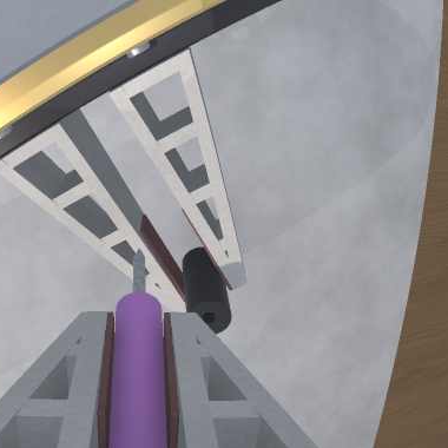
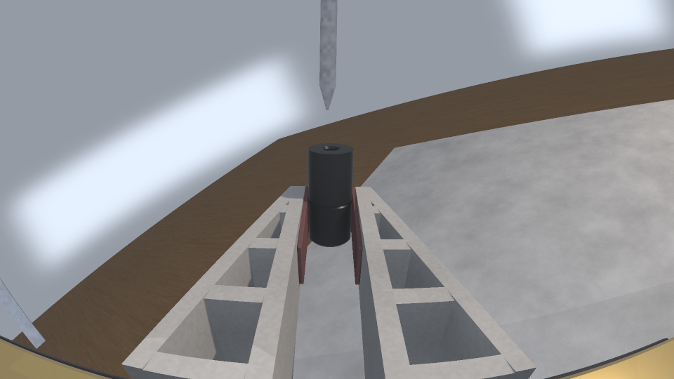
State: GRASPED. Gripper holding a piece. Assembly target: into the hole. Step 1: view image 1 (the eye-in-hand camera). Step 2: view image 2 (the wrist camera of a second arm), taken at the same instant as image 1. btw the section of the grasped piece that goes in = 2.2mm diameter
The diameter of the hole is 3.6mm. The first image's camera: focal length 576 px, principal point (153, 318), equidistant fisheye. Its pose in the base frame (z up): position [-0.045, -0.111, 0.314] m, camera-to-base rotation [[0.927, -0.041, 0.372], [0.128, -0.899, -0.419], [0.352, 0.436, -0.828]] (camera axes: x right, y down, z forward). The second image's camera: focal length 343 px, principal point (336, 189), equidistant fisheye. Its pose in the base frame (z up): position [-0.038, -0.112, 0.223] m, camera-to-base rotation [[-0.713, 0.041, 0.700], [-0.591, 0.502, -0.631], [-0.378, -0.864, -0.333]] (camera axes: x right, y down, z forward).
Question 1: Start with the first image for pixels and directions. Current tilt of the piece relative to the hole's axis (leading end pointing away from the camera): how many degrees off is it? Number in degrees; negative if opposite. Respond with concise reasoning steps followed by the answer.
If it were straight, the piece would be seen about 33° from end-on
It's seen about 33° from end-on
Its tail end leans 33 - 33 = 0°
So: 0
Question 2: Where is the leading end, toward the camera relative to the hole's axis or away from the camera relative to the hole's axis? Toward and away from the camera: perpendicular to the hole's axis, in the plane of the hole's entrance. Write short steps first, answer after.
The first image: leading end at (139, 248), hole at (209, 318)
The second image: leading end at (327, 109), hole at (330, 148)
Let g be the gap along the axis, d the offset away from the first image's camera, and s the offset to the right in the first image
s ≈ -13.6 mm
In the first image it looks -14.9 mm out along the axis: 0.65 g + 0.76 d + 0.06 s = -14.9
In the second image it looks 5.1 mm out along the axis: 0.97 g + 0.22 d + 0.1 s = 5.1
Solving: g = 13.5 mm, d = -30.1 mm
So: Toward
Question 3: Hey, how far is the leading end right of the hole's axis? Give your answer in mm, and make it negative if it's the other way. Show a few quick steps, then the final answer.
Leading end at (139, 248), hole at (209, 318)
Gap along the axis ≈ 13.4 mm
Pushed straight in, it lands at (139, 213)
Its miss has a component of 60.8 px left
Scale that way ≈ 4.47 px/mm
Offset = 60.8 / 4.47 = 13.6 mm
So: -13.6
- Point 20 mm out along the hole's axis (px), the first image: (217, 378)
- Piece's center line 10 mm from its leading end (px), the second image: (328, 35)
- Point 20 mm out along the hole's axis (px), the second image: (332, 62)
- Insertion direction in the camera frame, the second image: [-0.02, 0.94, 0.35]
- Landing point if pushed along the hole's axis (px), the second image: (326, 203)
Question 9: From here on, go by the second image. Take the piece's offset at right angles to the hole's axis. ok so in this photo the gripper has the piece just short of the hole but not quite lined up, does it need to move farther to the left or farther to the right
farther to the right
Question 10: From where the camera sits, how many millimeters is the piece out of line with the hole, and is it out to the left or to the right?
0.7 mm, to the left
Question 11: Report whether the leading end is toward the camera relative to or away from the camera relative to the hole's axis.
Toward
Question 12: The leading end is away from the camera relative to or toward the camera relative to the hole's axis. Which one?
Toward
